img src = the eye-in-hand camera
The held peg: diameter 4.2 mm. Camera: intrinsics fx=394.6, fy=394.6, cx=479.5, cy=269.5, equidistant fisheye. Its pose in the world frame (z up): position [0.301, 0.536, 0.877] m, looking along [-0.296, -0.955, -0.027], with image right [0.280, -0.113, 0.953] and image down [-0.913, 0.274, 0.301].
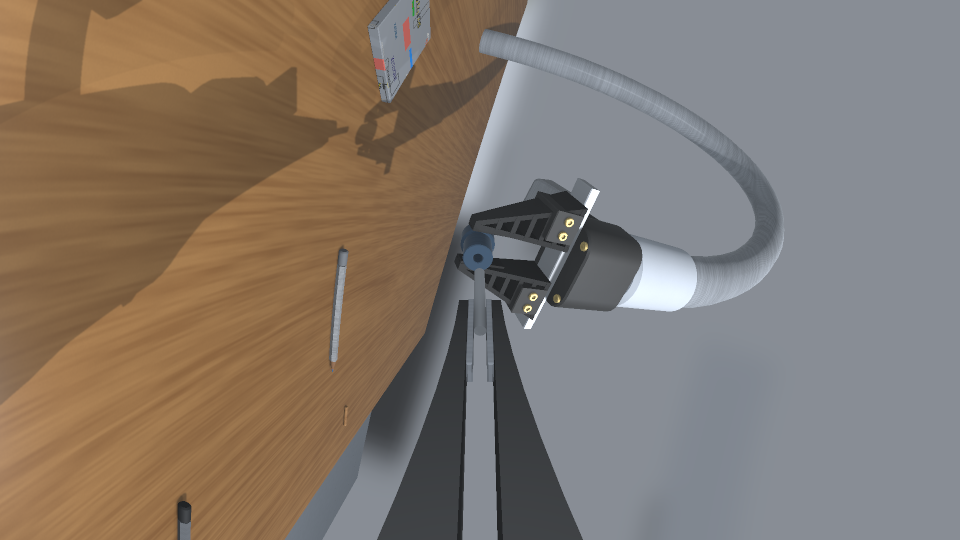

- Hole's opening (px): (477, 258)
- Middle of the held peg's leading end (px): (479, 272)
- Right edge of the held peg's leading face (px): (484, 272)
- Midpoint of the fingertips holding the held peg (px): (480, 307)
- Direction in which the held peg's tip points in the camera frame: [-0.01, -0.49, 0.87]
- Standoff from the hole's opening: 24 mm
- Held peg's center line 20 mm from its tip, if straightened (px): (479, 299)
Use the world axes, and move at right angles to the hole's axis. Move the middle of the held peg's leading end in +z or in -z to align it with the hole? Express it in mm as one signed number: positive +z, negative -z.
+1
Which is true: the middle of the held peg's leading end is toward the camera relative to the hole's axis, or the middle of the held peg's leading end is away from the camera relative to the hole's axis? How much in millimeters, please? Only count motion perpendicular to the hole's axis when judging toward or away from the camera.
Toward, 6 mm
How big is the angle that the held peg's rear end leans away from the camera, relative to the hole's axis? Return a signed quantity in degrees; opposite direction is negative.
0
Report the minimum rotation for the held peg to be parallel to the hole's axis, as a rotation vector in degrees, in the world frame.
[0, 0, 0]
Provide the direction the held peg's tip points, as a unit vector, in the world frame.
[0.19, -0.96, -0.18]
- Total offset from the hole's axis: 6 mm
